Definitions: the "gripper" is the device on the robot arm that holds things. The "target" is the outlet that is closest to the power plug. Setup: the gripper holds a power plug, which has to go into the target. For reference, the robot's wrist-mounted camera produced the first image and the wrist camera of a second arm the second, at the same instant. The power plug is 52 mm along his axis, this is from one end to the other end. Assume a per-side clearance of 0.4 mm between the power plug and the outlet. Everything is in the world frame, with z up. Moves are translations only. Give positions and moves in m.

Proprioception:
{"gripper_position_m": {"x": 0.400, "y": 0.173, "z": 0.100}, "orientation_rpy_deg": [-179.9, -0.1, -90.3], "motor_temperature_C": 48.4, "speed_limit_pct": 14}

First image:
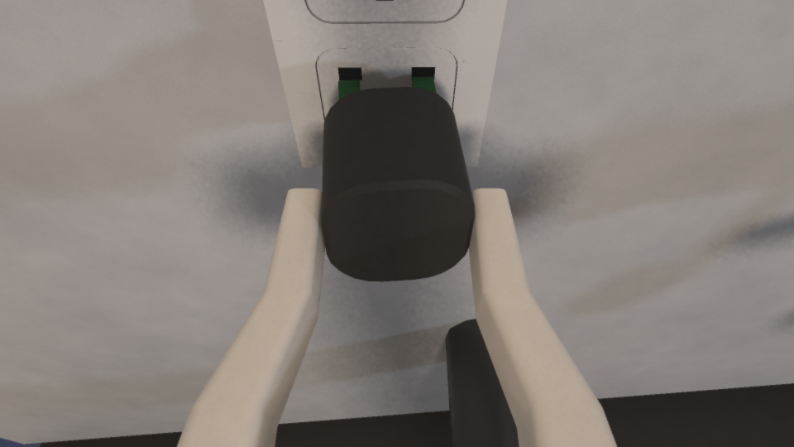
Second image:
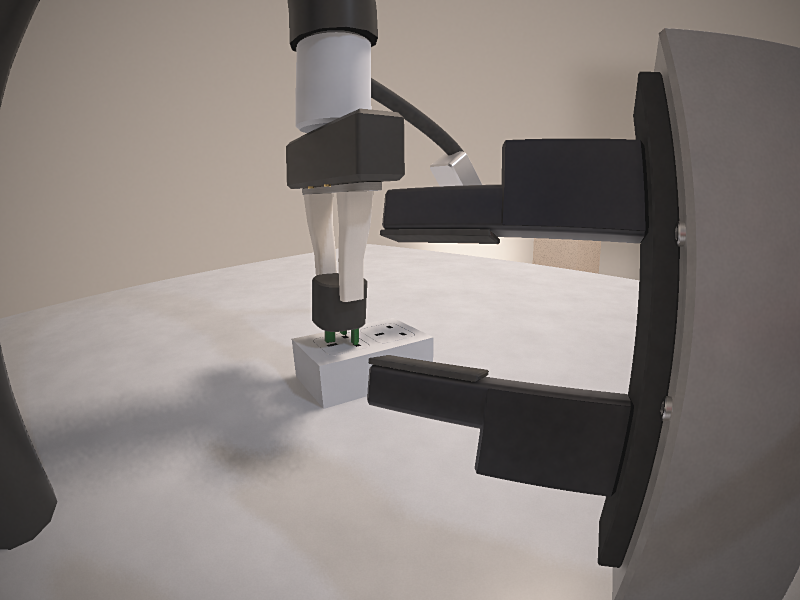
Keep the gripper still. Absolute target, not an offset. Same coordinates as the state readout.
{"x": 0.400, "y": 0.173, "z": 0.100}
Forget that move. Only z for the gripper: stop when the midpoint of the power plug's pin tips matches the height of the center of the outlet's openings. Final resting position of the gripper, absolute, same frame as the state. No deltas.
{"x": 0.400, "y": 0.173, "z": 0.097}
